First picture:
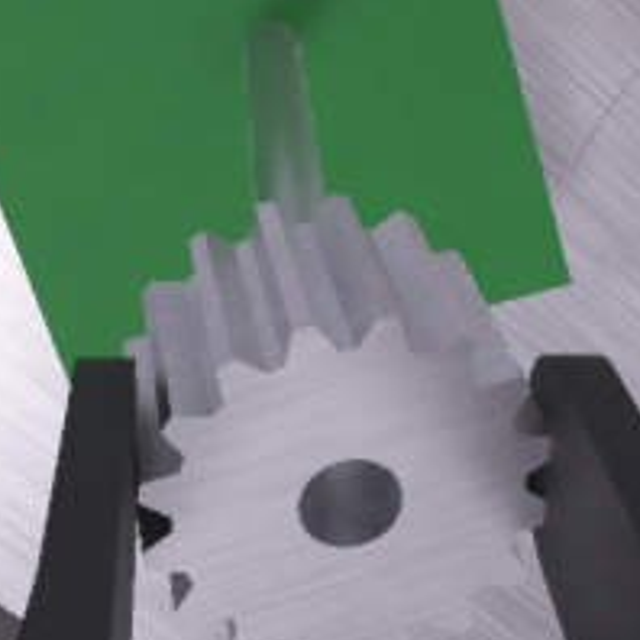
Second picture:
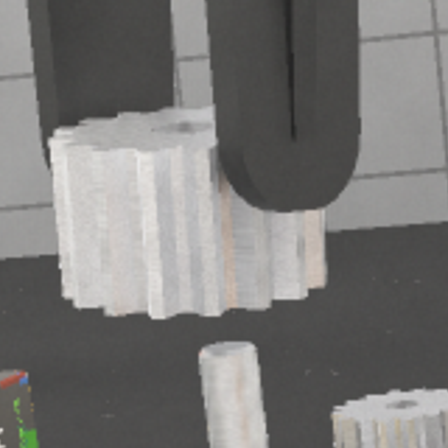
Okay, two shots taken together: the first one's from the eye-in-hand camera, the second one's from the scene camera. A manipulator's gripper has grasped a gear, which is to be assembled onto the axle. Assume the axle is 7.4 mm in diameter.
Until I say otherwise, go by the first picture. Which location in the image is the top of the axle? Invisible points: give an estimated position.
(300, 276)
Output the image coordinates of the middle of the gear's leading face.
(306, 361)
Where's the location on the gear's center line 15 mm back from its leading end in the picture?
(339, 466)
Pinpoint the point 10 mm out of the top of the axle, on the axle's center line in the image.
(307, 334)
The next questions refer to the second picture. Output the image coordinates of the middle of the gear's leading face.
(196, 284)
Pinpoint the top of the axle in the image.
(226, 346)
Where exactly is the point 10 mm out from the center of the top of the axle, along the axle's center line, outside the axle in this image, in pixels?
(216, 268)
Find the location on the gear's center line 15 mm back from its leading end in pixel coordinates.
(187, 164)
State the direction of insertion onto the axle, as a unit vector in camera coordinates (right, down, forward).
[0.11, 0.96, 0.25]
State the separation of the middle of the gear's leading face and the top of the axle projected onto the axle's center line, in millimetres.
8.6 mm
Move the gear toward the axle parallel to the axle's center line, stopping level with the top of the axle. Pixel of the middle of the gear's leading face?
(204, 352)
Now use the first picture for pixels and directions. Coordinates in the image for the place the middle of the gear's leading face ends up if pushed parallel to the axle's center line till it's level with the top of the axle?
(300, 310)
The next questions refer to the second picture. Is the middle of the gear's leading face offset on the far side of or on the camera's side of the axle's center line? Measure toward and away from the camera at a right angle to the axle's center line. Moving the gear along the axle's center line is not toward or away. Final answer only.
Camera's side
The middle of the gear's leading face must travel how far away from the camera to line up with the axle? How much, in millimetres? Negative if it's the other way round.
2.2
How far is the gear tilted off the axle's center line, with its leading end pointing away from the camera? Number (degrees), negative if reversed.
4.9
